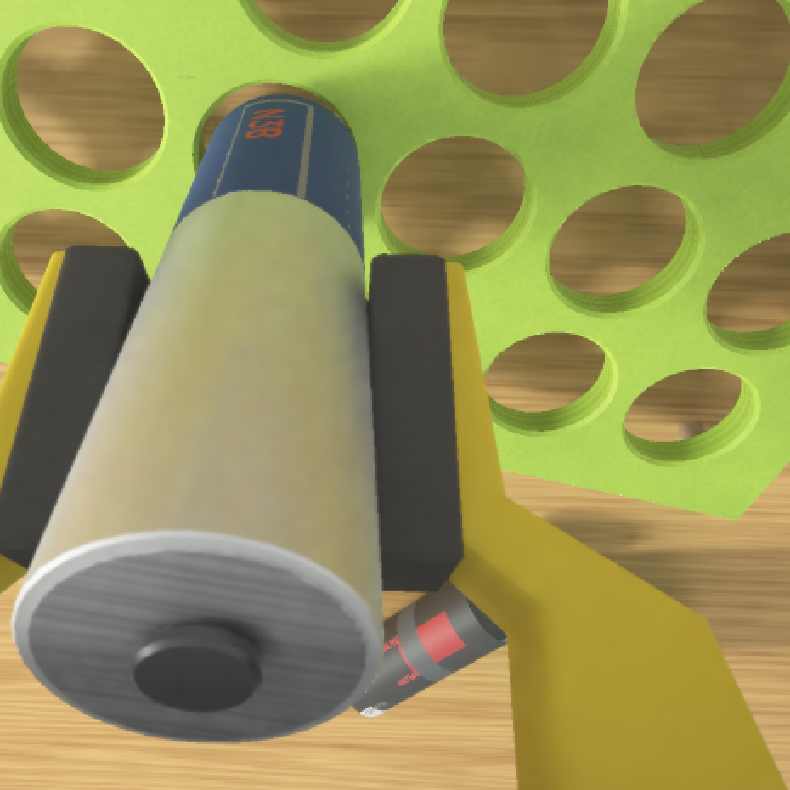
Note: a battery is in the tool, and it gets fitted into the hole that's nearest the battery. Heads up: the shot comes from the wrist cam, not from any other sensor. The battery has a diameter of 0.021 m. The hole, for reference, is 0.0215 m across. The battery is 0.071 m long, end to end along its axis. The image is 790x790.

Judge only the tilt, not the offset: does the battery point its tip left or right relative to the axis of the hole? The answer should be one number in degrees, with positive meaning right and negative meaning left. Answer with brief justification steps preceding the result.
Tip at (283, 168)
50 mm back along its center line: (240, 416)
If it were straight, that would be at (231, 416)
The difference has a component of 8.8 px right
At about 12.59 px/mm, that's 8.8 / 12.59 = 0.7 mm
Its tail end leans asin(0.7 / 50) = 1° that way, so its tip points left
Answer: -1

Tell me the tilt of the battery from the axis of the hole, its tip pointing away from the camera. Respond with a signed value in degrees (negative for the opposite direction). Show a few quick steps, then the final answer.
Tip at (283, 168)
50 mm back along its center line: (240, 416)
If it were straight, that would be at (231, 416)
The difference has a component of 1.7 px towards the camera
At about 9.26 px/mm, that's 1.7 / 9.26 = 0.2 mm
Its tail end leans asin(0.2 / 50) = 0° that way
Answer: 0

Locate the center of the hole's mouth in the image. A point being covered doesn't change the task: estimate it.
(275, 162)

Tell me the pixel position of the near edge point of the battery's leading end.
(300, 95)

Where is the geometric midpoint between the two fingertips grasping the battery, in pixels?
(261, 287)

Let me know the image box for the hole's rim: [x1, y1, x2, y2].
[197, 85, 353, 231]

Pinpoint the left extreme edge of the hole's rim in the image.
(198, 143)

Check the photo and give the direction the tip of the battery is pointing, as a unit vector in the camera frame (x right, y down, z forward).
[0.01, -0.56, 0.83]

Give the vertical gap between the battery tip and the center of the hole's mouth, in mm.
0.3

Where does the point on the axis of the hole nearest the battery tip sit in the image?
(275, 163)

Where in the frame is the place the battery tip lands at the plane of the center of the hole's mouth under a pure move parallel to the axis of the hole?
(283, 168)

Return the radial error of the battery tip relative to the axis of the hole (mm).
1.3
